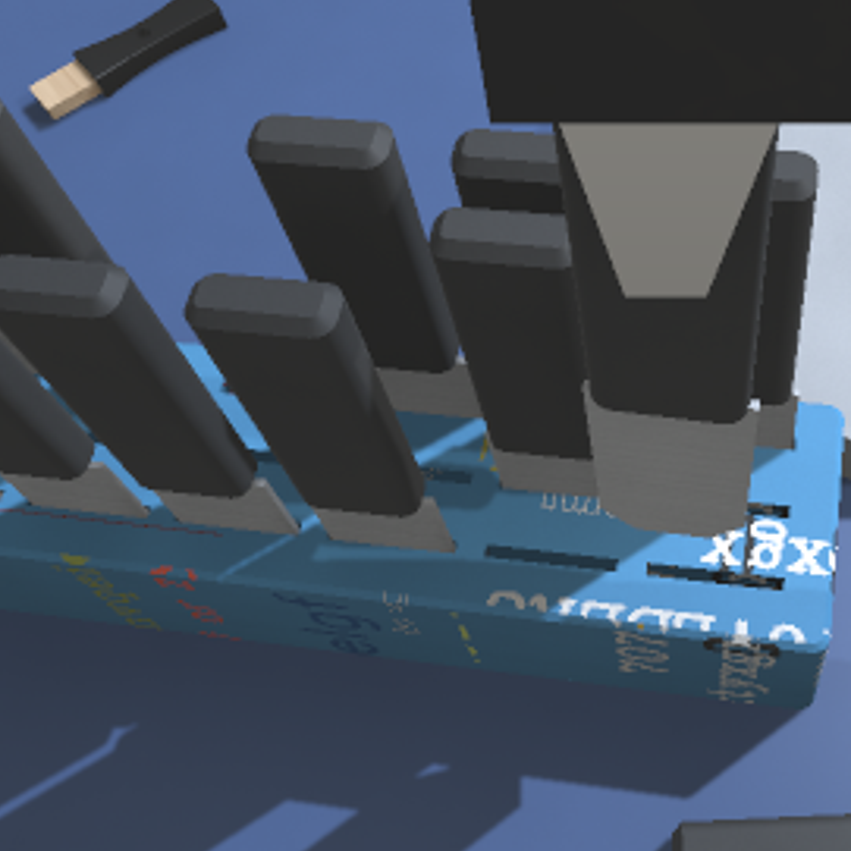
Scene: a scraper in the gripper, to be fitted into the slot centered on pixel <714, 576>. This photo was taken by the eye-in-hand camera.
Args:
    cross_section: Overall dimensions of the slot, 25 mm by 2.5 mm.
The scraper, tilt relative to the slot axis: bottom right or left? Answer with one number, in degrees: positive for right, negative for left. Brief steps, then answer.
Bottom at (673, 531)
50 mm back along its center line: (670, 394)
If it were straight, that would be at (665, 381)
The difference has a component of 5.7 px right
At about 7.46 px/mm, that's 5.7 / 7.46 = 0.8 mm
Its tail end leans asin(0.8 / 50) = 1° that way, so its bottom points left
Answer: -1
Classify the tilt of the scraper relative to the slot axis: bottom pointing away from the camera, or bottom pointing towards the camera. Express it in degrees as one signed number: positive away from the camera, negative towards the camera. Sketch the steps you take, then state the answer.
If it were straight, the scraper would be seen about 24° from end-on
It's seen about 21° from end-on
Its tail end leans 24 - 21 = 3° towards the camera, so its bottom points away from the camera
Answer: 3
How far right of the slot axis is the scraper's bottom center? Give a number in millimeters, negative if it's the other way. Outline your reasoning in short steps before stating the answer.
Bottom at (673, 531), slot at (714, 576)
Gap along the axis ≈ 18.7 mm
Pushed straight in, it lands at (675, 573)
Its miss has a component of 39.5 px left
Scale that way ≈ 5.51 px/mm
Offset = 39.5 / 5.51 = 7.2 mm
Answer: -7.2
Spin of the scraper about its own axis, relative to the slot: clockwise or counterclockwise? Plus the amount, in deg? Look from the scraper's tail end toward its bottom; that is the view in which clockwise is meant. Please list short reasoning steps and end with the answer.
Across its bottom, its midline runs from (636, 526) to (710, 536)
Matched to the slot, that would run from (636, 527) to (710, 536)
So it's rolled about 1° clockwise
Answer: Clockwise, 1°
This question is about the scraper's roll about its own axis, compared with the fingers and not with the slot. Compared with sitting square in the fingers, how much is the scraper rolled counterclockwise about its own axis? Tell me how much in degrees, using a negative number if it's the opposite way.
-8
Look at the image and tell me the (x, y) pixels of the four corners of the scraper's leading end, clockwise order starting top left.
(636, 525), (710, 535), (709, 538), (636, 528)
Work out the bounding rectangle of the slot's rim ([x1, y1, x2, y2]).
[645, 562, 784, 591]
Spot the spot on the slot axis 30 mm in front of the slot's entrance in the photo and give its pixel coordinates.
(716, 507)
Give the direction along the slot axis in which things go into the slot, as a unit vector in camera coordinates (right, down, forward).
[0.06, 0.50, 0.86]
